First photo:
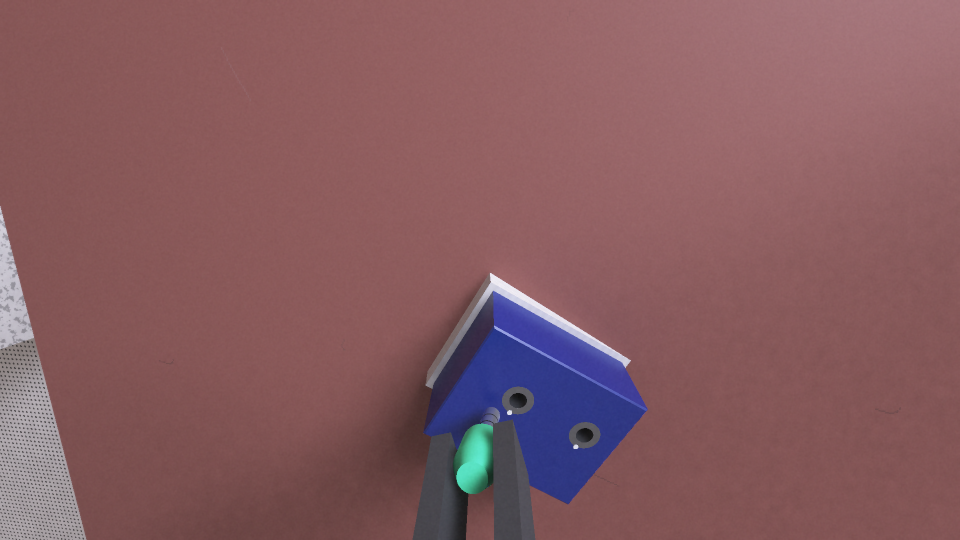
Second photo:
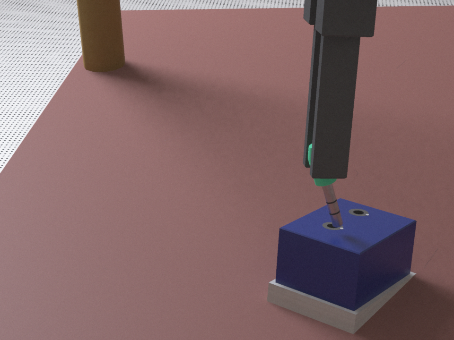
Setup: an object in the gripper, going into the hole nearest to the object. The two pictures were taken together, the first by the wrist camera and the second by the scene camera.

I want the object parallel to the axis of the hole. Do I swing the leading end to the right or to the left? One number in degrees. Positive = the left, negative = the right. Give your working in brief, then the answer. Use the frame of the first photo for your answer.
Leading end at (491, 414)
50 mm back along its center line: (474, 472)
If it were straight, that would be at (492, 527)
The difference has a component of 15.1 px to the left
At about 3.67 px/mm, that's 15.1 / 3.67 = 4.1 mm
Its back end leans asin(4.1 / 50) = 5° that way, so its leading end points to the right
So: 5
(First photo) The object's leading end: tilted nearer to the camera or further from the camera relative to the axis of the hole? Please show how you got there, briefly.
If it were straight, the object would be seen about 36° from end-on
It's seen about 18° from end-on
Its back end leans 36 - 18 = 18° nearer to the camera, so its leading end points further from the camera
So: Further
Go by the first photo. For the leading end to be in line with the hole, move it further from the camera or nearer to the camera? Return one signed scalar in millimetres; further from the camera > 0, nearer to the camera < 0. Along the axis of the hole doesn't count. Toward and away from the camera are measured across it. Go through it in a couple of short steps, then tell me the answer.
The first photo: leading end at (491, 414), hole at (518, 400)
The second photo: leading end at (338, 225), hole at (332, 226)
Let g be the gap along the axis, d the offset away from the first photo's camera, and s the offset to the right in the first photo
s ≈ -10.3 mm
In the first photo it looks 4.2 mm out along the axis: 0.57 g + 0.82 d + 0.04 s = 4.2
In the second photo it looks 0.6 mm out along the axis: 0.93 g + 0.03 d + 0.37 s = 0.6
Solving: g = 4.7 mm, d = 2.4 mm
So: -2.4
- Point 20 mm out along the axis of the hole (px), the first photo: (521, 434)
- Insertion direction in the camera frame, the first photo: [0.02, -0.31, 0.95]
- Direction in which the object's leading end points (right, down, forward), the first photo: [0.12, 0.01, 0.99]
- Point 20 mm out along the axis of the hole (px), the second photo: (335, 195)
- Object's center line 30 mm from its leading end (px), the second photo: (325, 181)
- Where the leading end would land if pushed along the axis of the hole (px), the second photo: (337, 232)
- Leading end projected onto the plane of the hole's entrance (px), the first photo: (491, 406)
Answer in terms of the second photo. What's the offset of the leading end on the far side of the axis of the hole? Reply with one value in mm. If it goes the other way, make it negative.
-10.1
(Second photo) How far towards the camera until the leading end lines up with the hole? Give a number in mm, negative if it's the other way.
-10.1
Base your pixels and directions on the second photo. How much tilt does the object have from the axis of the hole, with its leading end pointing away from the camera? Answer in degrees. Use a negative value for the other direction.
7
